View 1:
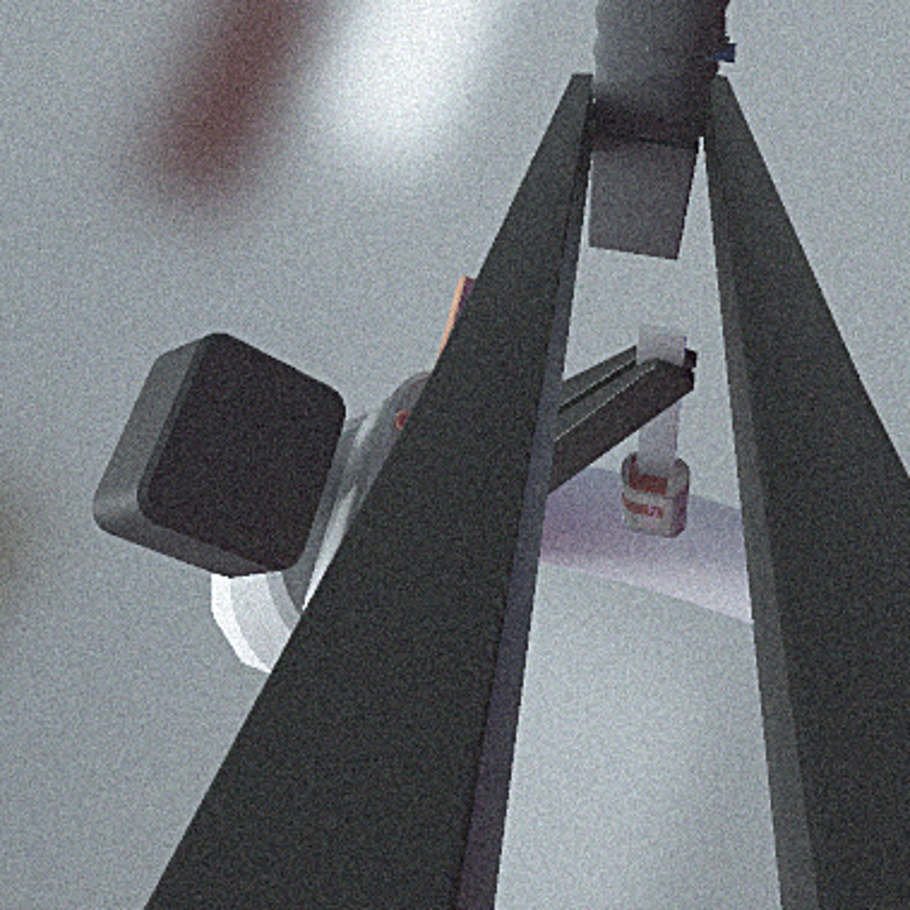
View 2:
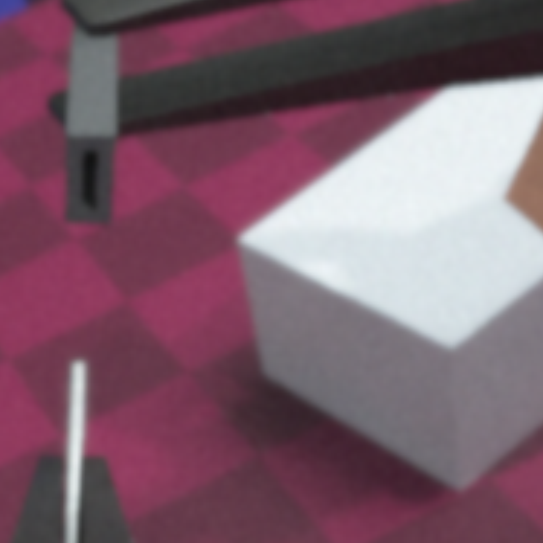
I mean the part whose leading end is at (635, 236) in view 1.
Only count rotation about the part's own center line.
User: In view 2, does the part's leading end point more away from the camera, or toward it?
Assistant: Toward
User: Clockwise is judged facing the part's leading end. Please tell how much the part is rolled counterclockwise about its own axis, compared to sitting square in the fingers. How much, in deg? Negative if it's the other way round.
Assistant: 7
